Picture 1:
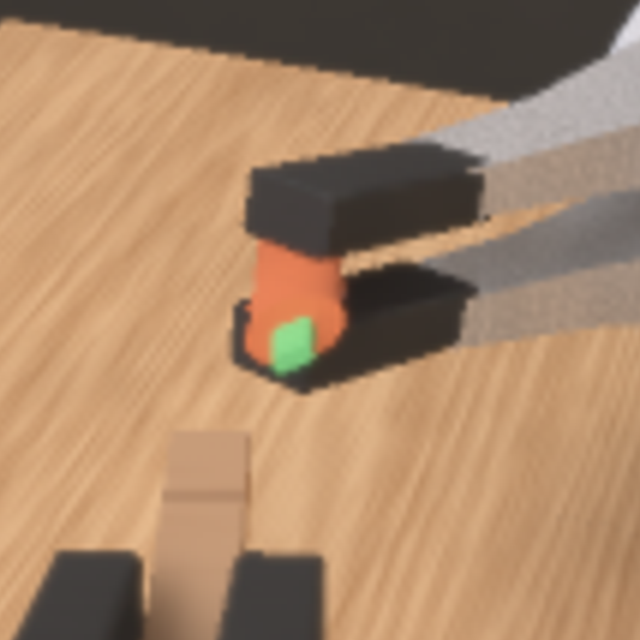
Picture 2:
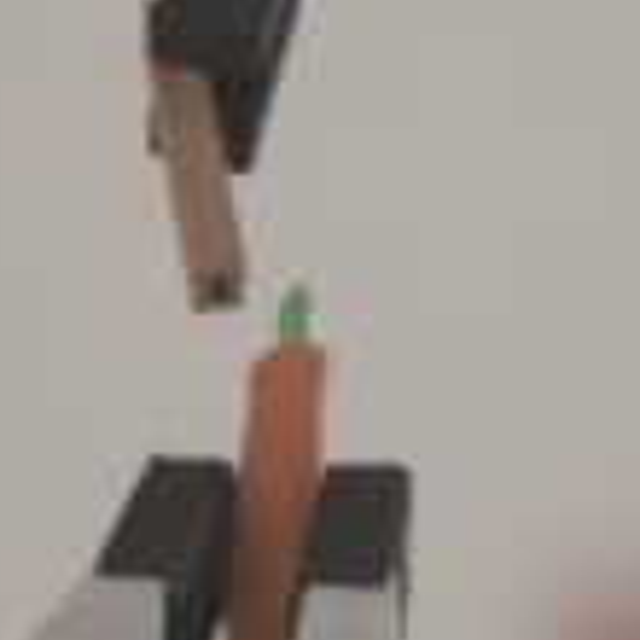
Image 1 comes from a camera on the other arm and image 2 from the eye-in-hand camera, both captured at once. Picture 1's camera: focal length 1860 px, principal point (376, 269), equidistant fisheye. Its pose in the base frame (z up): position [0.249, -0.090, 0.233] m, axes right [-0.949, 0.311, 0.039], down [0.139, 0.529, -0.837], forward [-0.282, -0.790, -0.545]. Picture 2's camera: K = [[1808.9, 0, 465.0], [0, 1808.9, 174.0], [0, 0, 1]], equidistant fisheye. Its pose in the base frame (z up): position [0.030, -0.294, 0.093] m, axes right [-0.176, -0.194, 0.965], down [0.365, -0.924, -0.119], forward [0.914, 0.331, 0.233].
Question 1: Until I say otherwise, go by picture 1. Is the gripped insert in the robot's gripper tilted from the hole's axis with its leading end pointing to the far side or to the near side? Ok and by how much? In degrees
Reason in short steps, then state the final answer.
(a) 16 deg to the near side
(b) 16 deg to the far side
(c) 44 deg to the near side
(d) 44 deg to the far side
Leading end at (292, 359)
30 mm back along its center line: (298, 270)
If it were straight, that would be at (302, 208)
The difference has a component of 57.2 px to the far side
At about 7.02 px/mm, that's 57.2 / 7.02 = 8.1 mm
Its rear end leans asin(8.1 / 30) = 16° that way, so its leading end points to the near side
Answer: a
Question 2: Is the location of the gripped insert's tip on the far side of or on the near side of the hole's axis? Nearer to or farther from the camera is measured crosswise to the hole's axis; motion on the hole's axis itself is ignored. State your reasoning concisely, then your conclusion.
Picture 1: leading end at (292, 359), hole at (211, 452)
Picture 2: leading end at (296, 296), hole at (219, 289)
Let g be the gap along the axis, d the offset away from picture 1's camera, and s the offset to the right in picture 1
s ≈ 7.6 mm
In picture 1 it looks 10.7 mm out along the axis: 0.64 g - 0.77 d + 0.02 s = 10.7
In picture 2 it looks 7.4 mm across the axis (right is positive): -1.0 d + 0.05 s = 7.4
Solving: g = 8.0 mm, d = -7.0 mm
Answer: near side
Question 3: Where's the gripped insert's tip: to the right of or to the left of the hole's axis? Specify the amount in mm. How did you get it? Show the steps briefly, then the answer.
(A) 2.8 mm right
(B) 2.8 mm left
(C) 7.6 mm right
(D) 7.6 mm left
Leading end at (292, 359), hole at (211, 452)
Gap along the axis ≈ 8.0 mm
Pushed straight in, it lands at (289, 405)
Its miss has a component of 73.8 px right
Scale that way ≈ 9.71 px/mm
Offset = 73.8 / 9.71 = 7.6 mm
Answer: C
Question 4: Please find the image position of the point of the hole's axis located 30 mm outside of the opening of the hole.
(230, 289)
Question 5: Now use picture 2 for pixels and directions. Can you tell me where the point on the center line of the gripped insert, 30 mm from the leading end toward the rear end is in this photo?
(272, 562)
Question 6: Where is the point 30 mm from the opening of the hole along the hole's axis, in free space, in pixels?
(273, 534)
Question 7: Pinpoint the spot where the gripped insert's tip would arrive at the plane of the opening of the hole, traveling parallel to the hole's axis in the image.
(281, 234)
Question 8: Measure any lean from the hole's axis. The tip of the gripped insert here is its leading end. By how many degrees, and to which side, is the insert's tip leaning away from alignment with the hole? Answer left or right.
16 degrees, right
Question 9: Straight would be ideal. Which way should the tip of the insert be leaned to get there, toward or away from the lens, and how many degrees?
Toward the lens, 2°
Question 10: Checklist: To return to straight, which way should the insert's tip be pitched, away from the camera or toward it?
The tip should be pitched 2° toward the camera.
